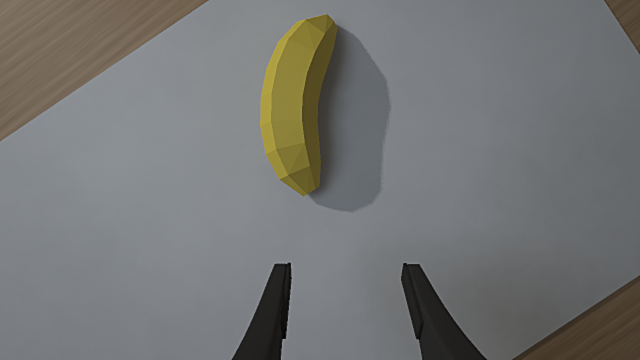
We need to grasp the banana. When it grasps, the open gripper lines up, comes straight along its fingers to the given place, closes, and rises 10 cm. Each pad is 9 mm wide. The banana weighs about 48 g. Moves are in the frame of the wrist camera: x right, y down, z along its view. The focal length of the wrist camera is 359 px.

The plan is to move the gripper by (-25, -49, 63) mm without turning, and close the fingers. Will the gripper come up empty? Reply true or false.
false
